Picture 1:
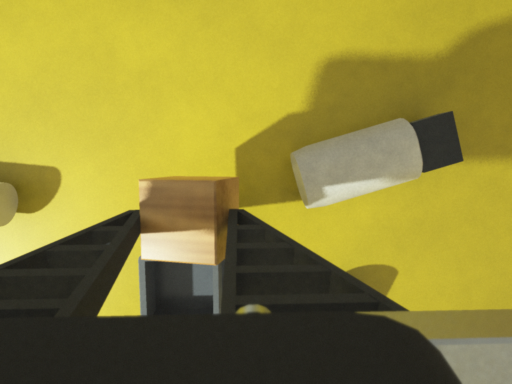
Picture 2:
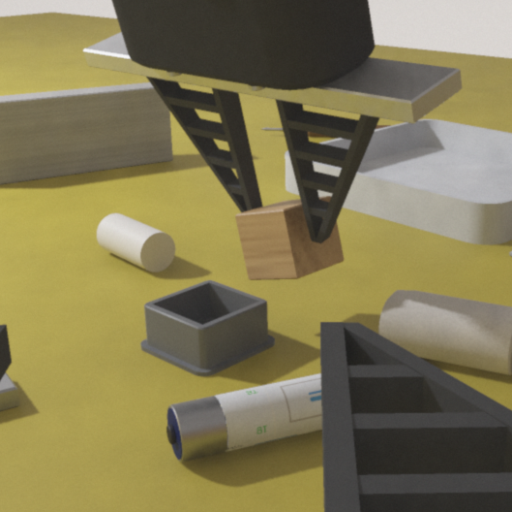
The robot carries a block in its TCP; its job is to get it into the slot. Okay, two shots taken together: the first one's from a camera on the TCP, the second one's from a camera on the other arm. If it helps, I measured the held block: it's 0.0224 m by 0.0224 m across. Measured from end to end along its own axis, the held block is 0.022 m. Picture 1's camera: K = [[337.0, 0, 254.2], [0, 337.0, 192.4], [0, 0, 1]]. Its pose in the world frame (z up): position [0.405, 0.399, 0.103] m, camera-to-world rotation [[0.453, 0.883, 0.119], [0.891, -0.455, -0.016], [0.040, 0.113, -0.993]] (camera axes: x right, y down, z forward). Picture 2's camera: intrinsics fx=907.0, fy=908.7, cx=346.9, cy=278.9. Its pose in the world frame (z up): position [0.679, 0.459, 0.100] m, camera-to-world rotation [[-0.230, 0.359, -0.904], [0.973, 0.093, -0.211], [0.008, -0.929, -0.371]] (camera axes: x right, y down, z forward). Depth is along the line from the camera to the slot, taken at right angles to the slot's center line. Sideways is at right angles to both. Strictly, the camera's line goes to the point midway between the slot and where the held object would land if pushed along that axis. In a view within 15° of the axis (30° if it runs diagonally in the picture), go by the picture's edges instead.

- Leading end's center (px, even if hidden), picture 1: (206, 210)
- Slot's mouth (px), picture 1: (179, 293)
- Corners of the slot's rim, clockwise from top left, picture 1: (144, 261), (212, 260), (213, 323), (147, 325)
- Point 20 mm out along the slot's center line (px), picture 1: (167, 321)
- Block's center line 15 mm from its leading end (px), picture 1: (187, 217)
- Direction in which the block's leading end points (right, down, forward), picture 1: [0.23, -0.09, 0.97]
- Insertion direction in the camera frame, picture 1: [-0.04, -0.11, 0.99]
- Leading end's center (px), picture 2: (296, 271)
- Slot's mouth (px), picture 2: (206, 302)
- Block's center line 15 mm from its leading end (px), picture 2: (287, 225)
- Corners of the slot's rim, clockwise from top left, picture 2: (151, 303), (209, 282), (259, 301), (202, 324)
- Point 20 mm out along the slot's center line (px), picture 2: (202, 241)
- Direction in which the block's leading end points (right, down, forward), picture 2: [0.19, 0.97, 0.18]
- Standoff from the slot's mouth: 4.4 mm
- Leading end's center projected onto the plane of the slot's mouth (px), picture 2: (297, 283)
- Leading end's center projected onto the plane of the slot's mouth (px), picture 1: (208, 208)
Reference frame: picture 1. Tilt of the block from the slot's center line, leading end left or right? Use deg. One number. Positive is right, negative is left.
15
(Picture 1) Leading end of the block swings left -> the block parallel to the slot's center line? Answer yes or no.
Yes
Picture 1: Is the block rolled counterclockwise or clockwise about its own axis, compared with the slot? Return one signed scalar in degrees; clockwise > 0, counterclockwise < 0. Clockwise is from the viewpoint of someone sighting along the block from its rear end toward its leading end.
0
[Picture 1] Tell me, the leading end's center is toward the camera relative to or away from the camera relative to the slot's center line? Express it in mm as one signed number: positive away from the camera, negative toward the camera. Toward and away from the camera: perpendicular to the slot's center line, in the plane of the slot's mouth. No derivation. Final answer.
-31.5
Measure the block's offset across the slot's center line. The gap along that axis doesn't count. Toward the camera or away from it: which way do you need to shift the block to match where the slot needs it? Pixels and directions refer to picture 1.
Away
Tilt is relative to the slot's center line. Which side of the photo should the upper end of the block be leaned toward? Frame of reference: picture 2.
The right.
